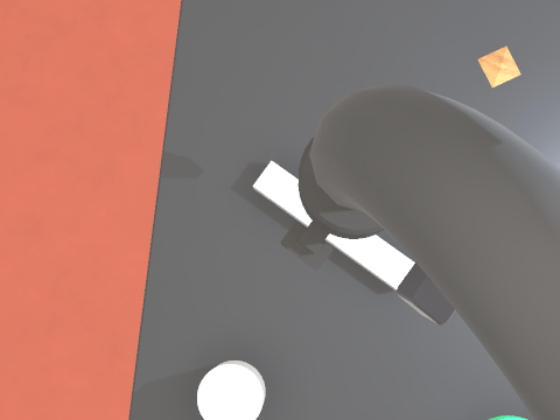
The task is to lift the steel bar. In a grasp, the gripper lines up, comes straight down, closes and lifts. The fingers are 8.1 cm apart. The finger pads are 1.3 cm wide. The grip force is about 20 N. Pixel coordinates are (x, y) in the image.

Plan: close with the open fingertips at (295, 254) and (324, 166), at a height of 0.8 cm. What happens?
It swings in the fingers, since they grip too far from its center of mass.
